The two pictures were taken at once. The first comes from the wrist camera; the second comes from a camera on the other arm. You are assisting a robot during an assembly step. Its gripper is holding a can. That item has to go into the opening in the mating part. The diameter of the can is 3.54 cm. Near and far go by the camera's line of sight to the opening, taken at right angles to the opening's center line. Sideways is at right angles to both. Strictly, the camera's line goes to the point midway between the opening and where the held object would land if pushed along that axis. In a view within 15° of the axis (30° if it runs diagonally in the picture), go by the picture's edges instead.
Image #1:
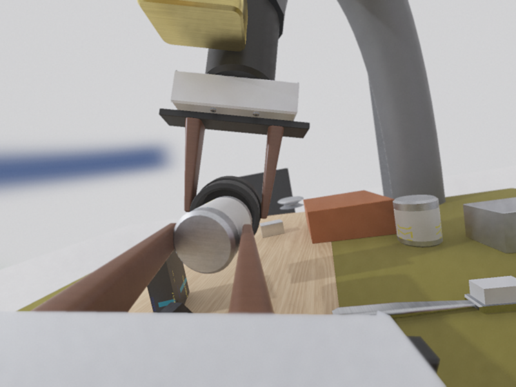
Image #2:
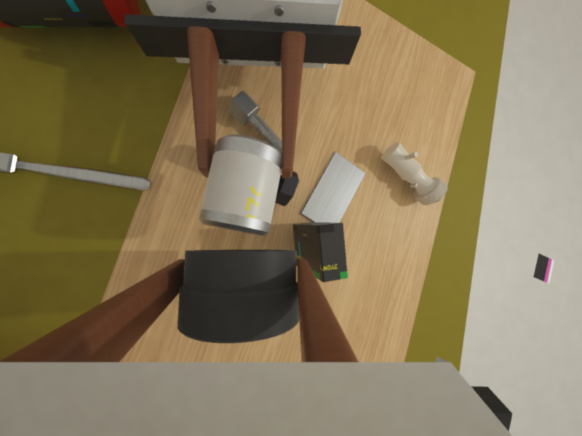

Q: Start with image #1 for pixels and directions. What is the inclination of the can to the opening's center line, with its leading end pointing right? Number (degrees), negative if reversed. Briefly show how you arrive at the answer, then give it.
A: Leading end at (228, 219)
30 mm back along its center line: (212, 234)
If it were straight, that would be at (221, 236)
The difference has a component of 9.0 px left
At about 1.73 px/mm, that's 9.0 / 1.73 = 5.2 mm
Its rear end leans asin(5.2 / 30) = 10° that way, so its leading end points right
Answer: 10
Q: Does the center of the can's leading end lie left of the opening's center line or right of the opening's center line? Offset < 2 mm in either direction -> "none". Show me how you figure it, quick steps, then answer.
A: Leading end at (228, 219), opening at (224, 217)
Gap along the axis ≈ 10.3 mm
Pushed straight in, it lands at (230, 215)
Its miss has a component of 4.3 px right
Scale that way ≈ 1.3 px/mm
Offset = 4.3 / 1.3 = 3.3 mm
Answer: right
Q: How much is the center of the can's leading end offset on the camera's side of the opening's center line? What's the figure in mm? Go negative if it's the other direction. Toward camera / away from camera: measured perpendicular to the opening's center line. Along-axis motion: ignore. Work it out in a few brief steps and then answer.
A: Image #1: leading end at (228, 219), opening at (224, 217)
Image #2: leading end at (233, 230), opening at (243, 250)
Let g be the gap along the axis, d the offset away from image #1's camera, and s the offset to the right in image #1
s ≈ 3.3 mm
In image #1 it looks -0.2 mm out along the axis: 0.34 g + 0.94 d - 0.03 s = -0.2
In image #2 it looks 10.2 mm out along the axis: 1.0 g + 0.01 d + 0.01 s = 10.2
Solving: g = 10.2 mm, d = -3.8 mm
Answer: 3.8
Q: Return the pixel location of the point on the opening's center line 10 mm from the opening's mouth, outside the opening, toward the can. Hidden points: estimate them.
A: (222, 222)
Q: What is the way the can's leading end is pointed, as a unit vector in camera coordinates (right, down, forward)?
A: [0.18, -0.17, 0.97]
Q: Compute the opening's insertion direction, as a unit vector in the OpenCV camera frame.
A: [0.00, -0.20, 0.98]
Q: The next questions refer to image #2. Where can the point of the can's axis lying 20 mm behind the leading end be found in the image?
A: (242, 192)
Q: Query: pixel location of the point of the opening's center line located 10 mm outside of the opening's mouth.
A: (243, 230)
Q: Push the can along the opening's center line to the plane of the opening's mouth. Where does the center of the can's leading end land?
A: (233, 250)
